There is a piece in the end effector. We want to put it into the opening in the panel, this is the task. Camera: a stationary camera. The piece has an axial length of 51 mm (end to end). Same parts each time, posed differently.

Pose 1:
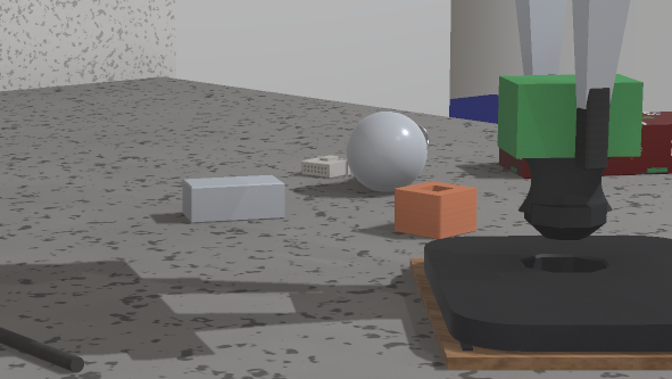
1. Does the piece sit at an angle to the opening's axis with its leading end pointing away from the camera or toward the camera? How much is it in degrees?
0°
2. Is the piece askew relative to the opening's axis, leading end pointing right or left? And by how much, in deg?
0°
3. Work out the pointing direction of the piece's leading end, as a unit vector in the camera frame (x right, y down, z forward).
[0.01, 0.98, 0.19]
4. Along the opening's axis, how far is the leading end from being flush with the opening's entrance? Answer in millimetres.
9 mm

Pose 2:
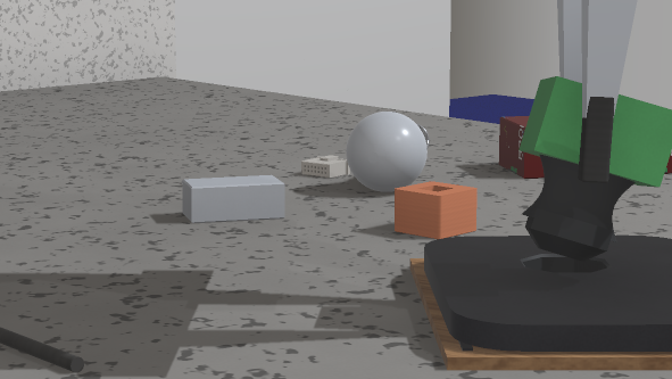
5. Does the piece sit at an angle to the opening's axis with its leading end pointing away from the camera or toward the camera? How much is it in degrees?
Toward, 12°
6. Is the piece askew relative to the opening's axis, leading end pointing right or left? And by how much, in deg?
Left, 15°
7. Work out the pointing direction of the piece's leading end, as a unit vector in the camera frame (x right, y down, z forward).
[-0.28, 0.96, 0.06]
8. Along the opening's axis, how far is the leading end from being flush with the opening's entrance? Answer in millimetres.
8 mm

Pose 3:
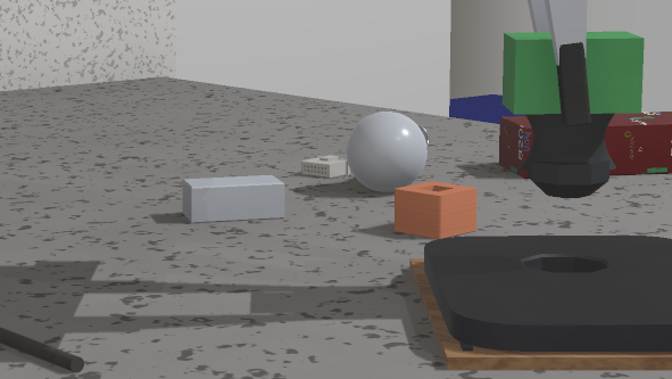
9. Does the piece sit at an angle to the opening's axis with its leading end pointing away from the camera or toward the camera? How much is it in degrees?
0°
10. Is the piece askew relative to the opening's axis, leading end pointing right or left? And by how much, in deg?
0°
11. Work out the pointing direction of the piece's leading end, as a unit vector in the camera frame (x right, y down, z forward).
[0.02, 0.98, 0.20]
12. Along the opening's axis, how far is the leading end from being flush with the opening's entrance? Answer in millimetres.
23 mm

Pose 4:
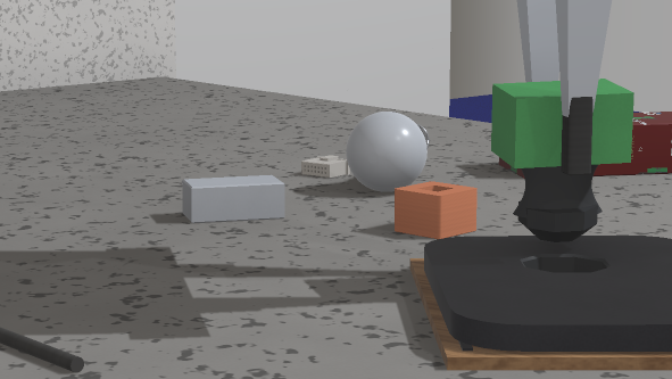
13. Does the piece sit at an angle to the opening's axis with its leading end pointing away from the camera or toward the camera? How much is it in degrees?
Away, 4°
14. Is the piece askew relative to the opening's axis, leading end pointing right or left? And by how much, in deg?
0°
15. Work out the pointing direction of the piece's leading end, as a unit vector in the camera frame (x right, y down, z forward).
[0.03, 0.96, 0.27]
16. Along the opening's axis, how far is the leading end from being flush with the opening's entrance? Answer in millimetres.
4 mm

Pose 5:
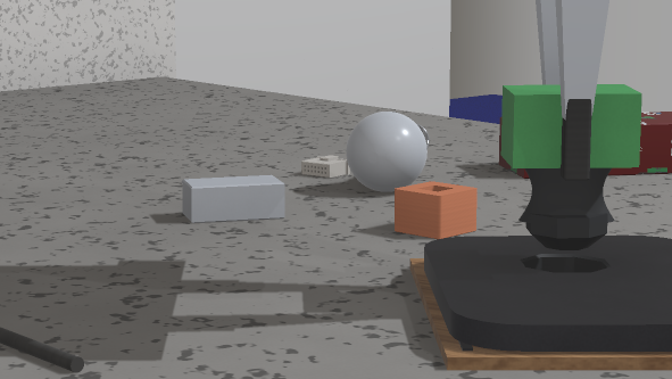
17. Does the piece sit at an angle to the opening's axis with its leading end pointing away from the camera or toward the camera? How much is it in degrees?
0°
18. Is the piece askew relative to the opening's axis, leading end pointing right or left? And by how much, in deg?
0°
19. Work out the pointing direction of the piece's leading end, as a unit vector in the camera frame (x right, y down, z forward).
[0.02, 0.98, 0.20]
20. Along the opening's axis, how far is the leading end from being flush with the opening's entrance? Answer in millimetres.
6 mm

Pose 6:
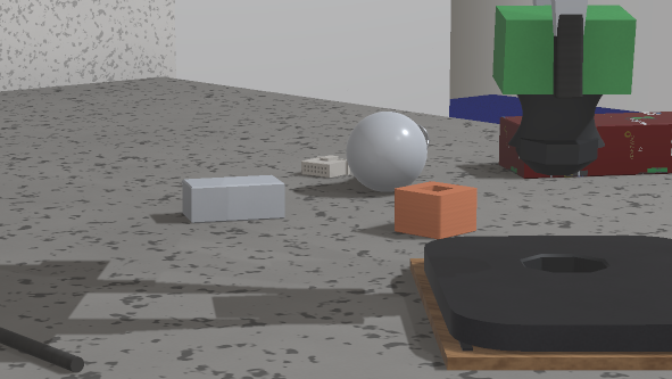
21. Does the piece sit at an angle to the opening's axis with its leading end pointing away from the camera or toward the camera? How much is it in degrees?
Away, 6°
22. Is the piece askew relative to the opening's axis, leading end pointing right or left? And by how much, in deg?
Left, 2°
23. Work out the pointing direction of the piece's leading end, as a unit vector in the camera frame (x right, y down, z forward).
[0.01, 0.95, 0.30]
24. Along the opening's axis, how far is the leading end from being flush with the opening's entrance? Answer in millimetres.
31 mm

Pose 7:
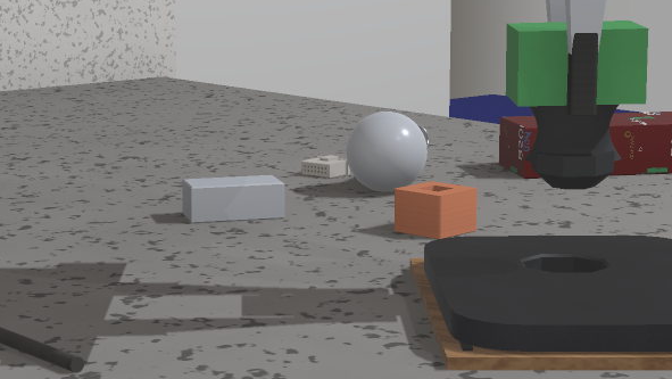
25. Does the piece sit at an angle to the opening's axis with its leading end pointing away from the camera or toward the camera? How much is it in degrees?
Away, 1°
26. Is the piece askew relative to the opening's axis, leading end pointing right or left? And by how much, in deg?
0°
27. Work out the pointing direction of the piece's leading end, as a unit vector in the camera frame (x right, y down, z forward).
[0.03, 0.98, 0.21]
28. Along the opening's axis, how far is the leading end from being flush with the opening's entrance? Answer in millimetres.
26 mm

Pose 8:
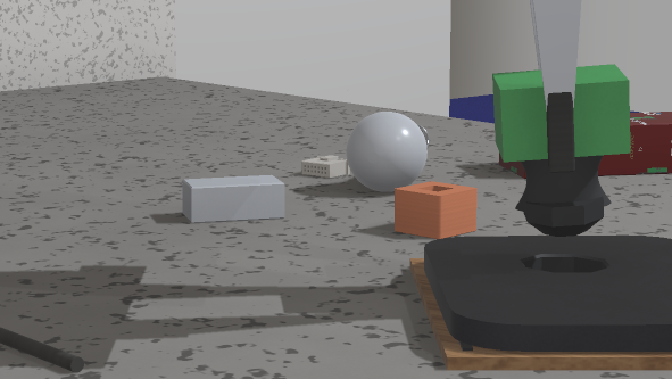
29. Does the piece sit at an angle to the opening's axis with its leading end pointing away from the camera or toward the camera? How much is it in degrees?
Away, 6°
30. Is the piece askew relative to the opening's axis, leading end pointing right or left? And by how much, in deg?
Right, 3°
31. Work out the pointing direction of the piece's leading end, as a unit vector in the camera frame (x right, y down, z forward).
[0.10, 0.96, 0.27]
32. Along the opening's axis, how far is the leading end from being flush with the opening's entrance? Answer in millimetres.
10 mm
